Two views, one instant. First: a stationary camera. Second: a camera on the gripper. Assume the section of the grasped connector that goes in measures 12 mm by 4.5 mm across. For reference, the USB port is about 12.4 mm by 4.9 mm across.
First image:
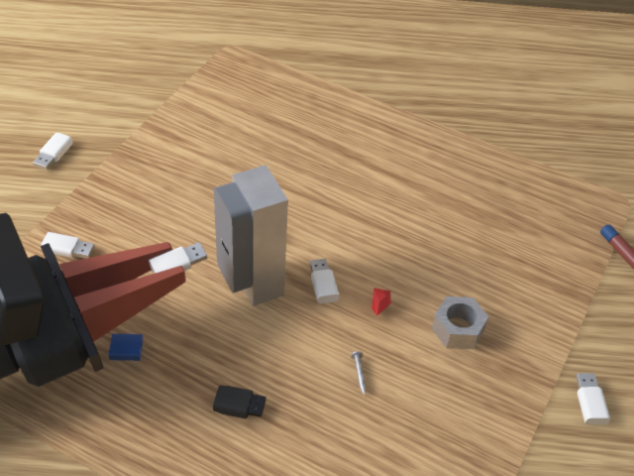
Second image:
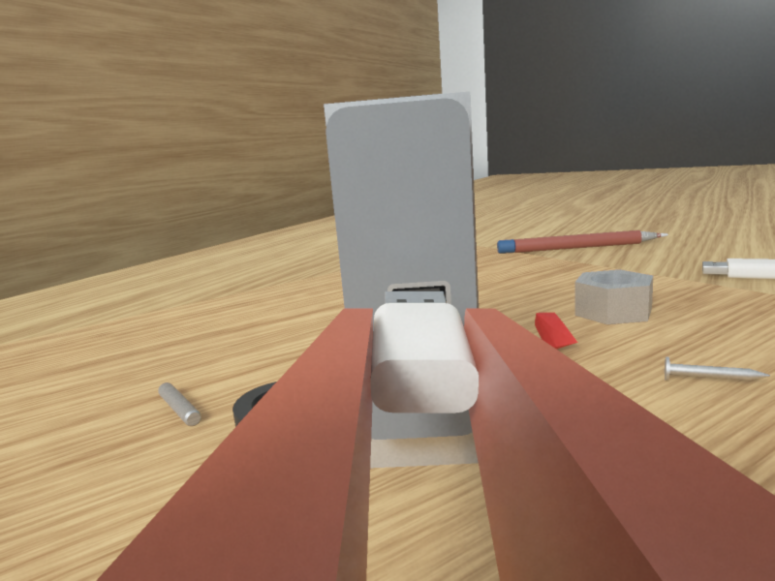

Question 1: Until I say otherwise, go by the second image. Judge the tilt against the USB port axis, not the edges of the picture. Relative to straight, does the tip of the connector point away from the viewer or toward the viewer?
toward
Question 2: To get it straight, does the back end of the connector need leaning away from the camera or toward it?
Toward the camera
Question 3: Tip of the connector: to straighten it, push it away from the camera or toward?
Away
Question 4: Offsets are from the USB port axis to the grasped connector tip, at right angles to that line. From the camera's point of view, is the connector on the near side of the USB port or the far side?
The near side.
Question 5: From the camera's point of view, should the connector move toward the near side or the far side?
Toward the far side.
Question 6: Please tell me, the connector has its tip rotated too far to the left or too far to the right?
Too far to the left.
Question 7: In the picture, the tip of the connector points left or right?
left
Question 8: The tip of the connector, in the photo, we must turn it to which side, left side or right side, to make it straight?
right
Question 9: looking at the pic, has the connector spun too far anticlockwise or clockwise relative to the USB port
clockwise
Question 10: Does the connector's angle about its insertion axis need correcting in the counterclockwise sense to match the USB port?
Yes.
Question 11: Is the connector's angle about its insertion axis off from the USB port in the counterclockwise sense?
No.
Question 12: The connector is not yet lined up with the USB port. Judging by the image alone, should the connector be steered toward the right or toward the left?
Toward the right
